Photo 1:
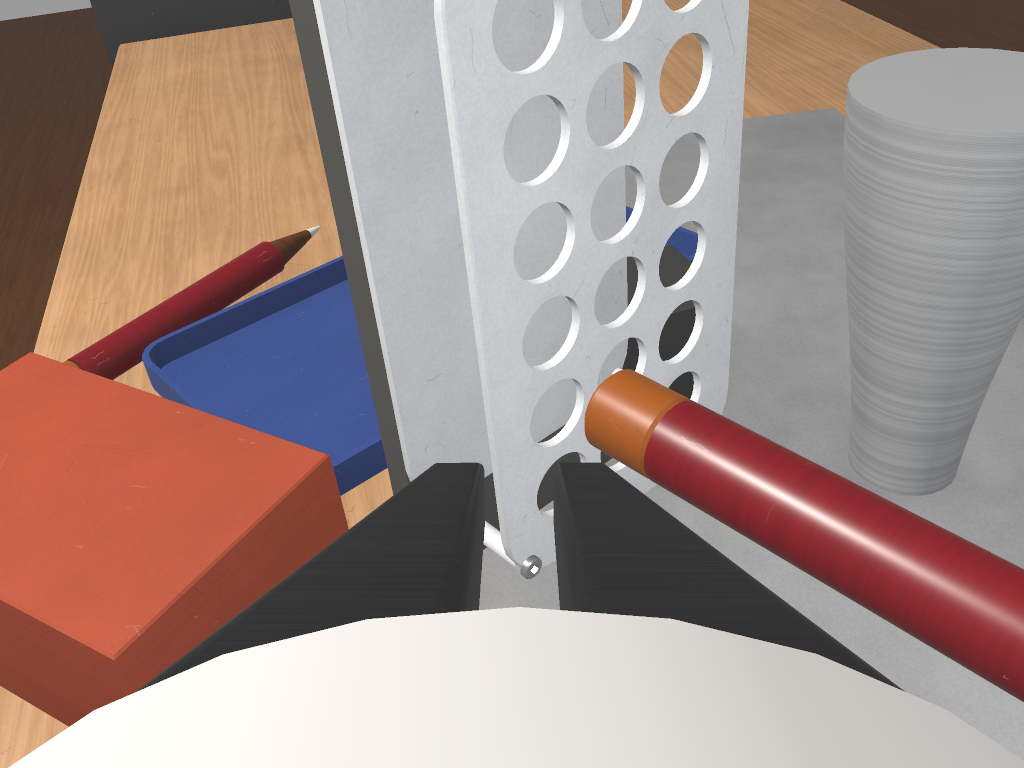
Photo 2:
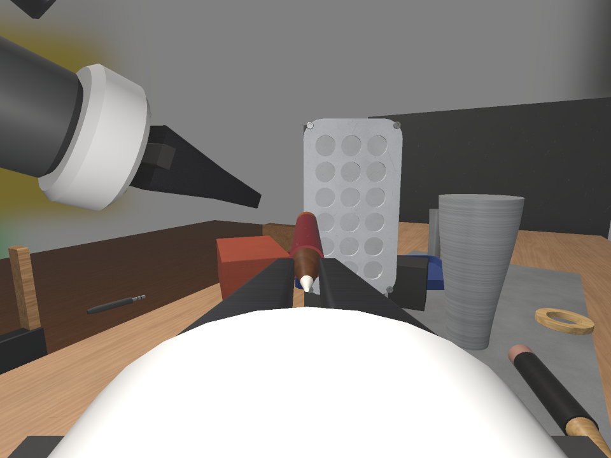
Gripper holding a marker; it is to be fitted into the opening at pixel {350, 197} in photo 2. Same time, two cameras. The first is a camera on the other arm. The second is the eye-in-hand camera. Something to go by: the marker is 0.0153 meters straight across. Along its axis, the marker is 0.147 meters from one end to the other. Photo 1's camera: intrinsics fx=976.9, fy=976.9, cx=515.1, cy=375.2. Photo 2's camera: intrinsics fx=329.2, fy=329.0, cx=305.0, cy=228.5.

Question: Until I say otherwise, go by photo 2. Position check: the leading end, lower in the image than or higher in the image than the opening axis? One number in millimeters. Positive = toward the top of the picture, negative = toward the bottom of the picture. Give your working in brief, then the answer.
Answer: Leading end at (306, 221), opening at (350, 197)
Gap along the axis ≈ 31.7 mm
Pushed straight in, it lands at (306, 215)
Its miss has a component of 18.2 px toward the bottom of the picture
Scale that way ≈ 1.17 px/mm
Offset = 18.2 / 1.17 = 15.6 mm
Answer: -15.6
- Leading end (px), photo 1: (610, 406)
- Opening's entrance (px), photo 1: (618, 205)
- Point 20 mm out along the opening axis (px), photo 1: (693, 233)
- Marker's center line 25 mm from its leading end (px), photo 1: (723, 468)
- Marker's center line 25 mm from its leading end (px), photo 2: (306, 226)
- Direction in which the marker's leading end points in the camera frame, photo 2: [0.00, -0.17, 0.98]
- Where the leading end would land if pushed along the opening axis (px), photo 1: (493, 342)
